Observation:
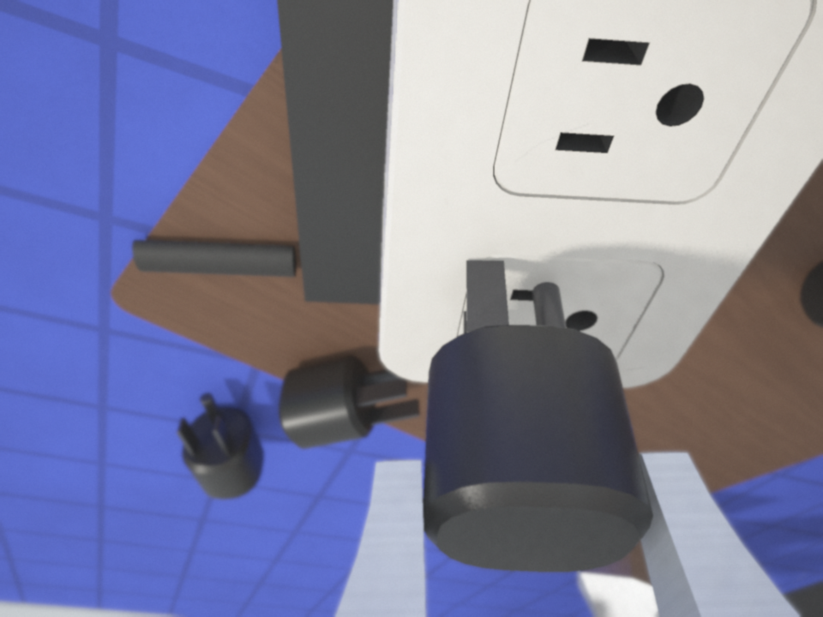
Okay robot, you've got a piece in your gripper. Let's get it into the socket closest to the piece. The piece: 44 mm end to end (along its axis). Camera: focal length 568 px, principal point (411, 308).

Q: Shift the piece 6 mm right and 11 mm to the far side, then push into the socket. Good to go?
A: No. Swing the piece's back end 4 degrees right, pivoting on its leading end. Twist it 6 degrees clockwise, as seen from its back end. Then make that move, and slide it straight in.
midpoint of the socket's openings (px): (550, 319)
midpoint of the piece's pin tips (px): (511, 288)
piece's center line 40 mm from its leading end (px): (531, 510)
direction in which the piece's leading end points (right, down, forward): [0.06, -0.74, 0.67]
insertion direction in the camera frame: [-0.02, -0.74, 0.67]
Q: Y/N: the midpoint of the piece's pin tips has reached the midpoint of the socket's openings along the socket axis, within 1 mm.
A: yes
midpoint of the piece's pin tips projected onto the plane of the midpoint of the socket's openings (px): (511, 285)
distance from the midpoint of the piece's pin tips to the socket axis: 13 mm
